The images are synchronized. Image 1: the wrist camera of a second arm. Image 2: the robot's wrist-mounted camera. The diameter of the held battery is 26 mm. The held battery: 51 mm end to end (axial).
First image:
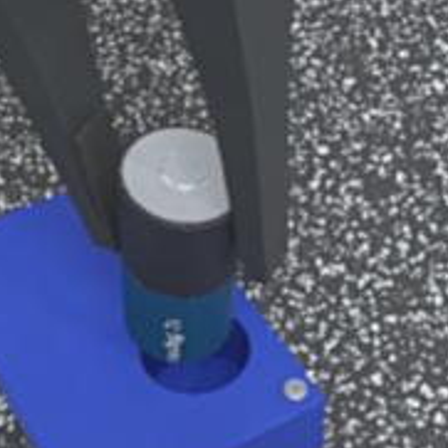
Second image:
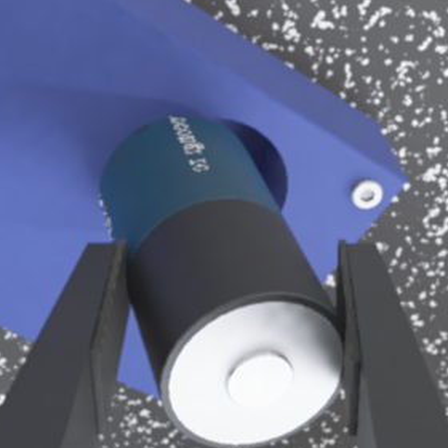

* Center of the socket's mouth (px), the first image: (195, 348)
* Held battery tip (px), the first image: (178, 317)
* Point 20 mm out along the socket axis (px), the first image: (188, 295)
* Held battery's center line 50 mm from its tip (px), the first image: (184, 174)
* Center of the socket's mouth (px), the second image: (210, 189)
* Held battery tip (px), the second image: (176, 185)
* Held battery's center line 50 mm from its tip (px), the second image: (258, 376)
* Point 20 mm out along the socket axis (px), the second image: (221, 251)
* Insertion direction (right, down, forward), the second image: [-0.12, -0.53, 0.84]
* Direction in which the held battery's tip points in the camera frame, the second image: [-0.26, -0.54, 0.80]
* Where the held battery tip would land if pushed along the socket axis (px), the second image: (174, 172)
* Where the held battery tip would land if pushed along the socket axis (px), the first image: (179, 329)
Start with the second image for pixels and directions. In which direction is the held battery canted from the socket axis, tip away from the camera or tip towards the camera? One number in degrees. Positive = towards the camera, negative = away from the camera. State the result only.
3
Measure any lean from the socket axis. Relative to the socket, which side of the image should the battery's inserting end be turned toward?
Right
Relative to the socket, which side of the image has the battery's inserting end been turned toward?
Left
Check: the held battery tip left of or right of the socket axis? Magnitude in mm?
Left, 5.5 mm
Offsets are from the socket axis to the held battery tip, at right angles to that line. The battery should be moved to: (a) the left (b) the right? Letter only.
b
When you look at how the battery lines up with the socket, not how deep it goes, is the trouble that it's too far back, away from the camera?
No
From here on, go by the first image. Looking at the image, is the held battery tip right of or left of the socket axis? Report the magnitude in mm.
Left, 3.1 mm
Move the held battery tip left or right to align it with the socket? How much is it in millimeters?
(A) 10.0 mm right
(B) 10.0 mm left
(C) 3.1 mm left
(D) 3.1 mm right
D
